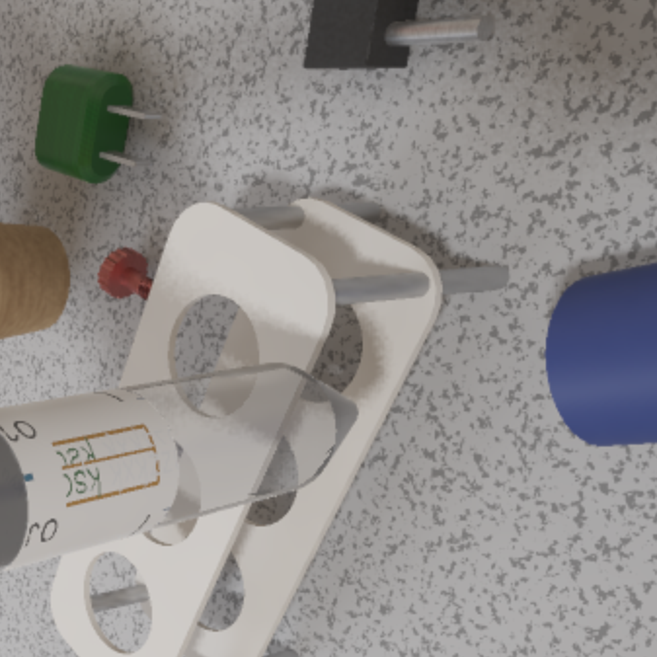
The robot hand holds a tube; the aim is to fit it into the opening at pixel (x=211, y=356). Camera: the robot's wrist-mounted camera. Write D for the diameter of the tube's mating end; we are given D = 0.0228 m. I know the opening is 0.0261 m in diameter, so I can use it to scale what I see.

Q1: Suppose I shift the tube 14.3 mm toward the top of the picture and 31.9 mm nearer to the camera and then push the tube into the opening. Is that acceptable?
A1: No. That move goes the wrong way. Swing the tube's back end 8 deg further from the camera, pivoting on its leading end. Shift the tube 14.3 mm toward the top of the picture and 31.9 mm further from the camera. Then guide it straight in.
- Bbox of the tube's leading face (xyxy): [329, 397, 358, 427]
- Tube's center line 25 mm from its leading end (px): [258, 431]
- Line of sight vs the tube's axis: 33 deg
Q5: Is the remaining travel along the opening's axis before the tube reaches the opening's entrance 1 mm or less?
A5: Yes
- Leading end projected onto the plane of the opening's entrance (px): [345, 412]
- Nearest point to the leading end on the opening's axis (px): [209, 357]
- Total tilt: 8 deg
